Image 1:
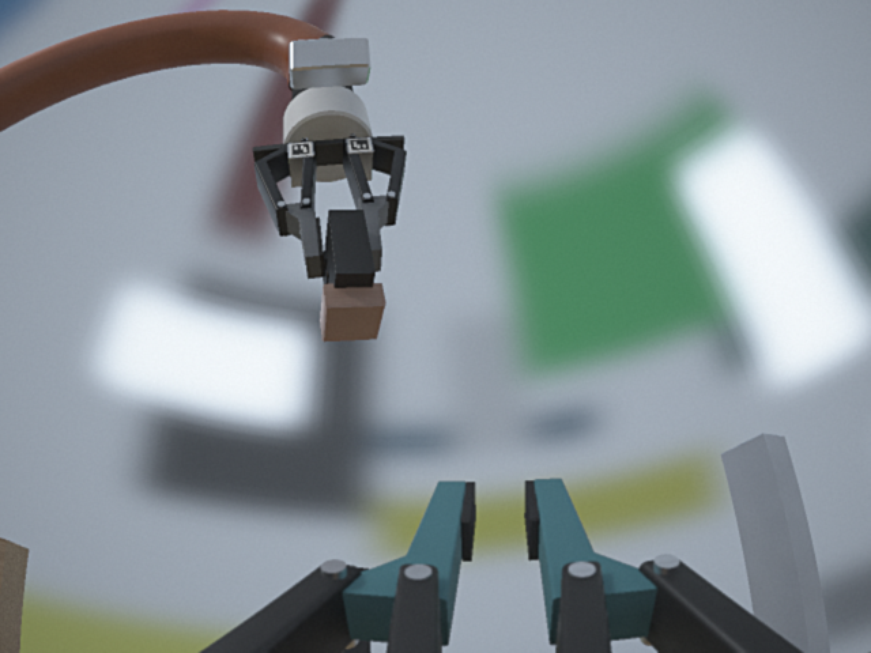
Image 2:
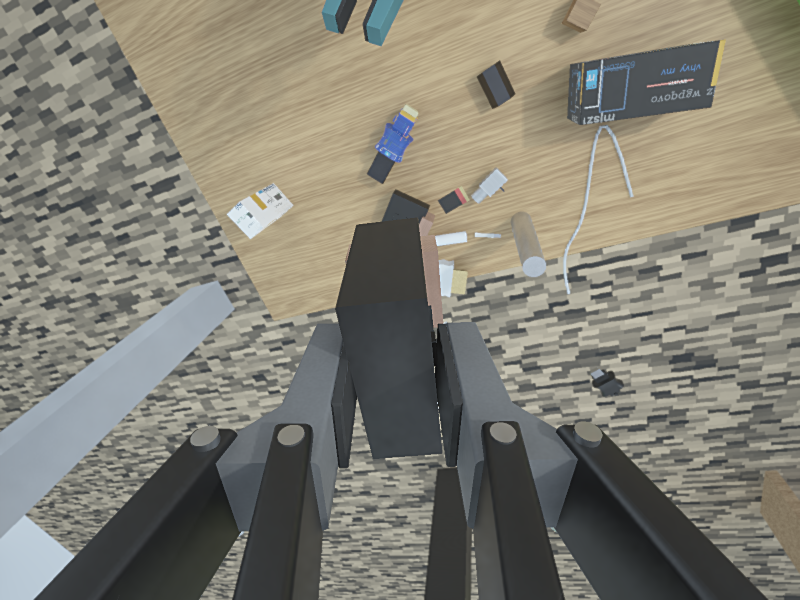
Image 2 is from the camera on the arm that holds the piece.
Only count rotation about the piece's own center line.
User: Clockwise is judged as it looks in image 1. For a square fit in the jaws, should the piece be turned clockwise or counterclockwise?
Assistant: counterclockwise
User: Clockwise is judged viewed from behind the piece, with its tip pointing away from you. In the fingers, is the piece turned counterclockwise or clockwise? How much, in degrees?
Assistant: 7° counterclockwise
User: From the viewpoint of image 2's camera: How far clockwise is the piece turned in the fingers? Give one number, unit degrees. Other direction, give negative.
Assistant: -7
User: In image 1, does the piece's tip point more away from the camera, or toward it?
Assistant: toward
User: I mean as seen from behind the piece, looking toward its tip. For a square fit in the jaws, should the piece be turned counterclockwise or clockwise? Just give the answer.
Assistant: clockwise
